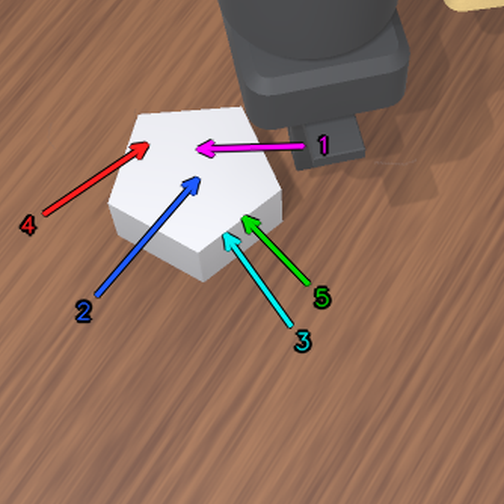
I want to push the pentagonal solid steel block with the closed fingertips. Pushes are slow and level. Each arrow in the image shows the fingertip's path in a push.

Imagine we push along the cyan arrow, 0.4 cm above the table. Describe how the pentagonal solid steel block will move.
It slides along with almost no turn.
